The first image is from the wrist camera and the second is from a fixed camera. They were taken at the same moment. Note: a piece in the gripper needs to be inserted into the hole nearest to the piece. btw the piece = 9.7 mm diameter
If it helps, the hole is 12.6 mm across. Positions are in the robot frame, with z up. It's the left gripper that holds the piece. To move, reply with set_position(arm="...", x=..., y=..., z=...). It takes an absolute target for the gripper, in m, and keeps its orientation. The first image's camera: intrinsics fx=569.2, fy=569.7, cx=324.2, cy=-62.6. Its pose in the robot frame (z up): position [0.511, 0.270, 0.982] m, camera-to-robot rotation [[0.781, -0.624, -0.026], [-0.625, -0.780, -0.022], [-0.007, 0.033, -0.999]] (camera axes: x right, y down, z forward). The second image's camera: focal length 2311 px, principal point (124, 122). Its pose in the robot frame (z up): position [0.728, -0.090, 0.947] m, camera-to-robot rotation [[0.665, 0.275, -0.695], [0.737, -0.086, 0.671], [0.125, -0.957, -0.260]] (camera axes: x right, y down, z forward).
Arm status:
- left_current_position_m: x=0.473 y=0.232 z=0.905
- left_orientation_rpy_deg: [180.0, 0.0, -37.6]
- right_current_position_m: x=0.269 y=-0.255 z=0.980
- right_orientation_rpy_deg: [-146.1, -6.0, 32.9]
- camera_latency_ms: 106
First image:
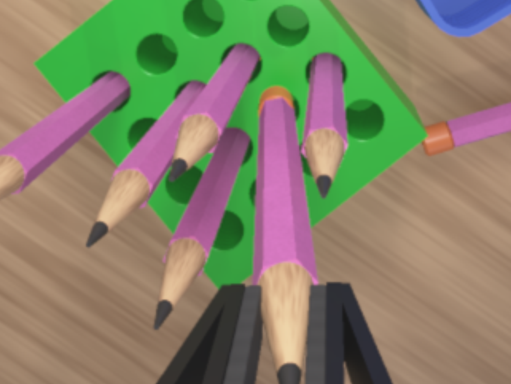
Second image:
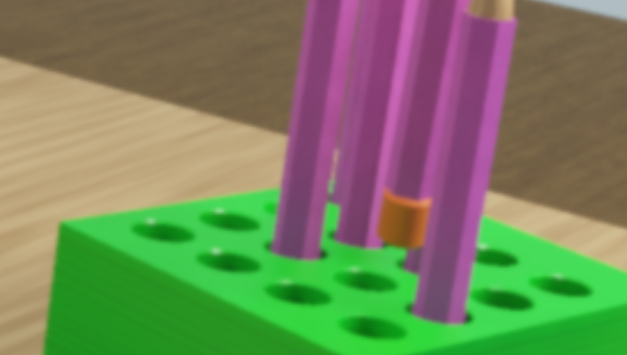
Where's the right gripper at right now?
x=0.269 y=-0.255 z=0.980
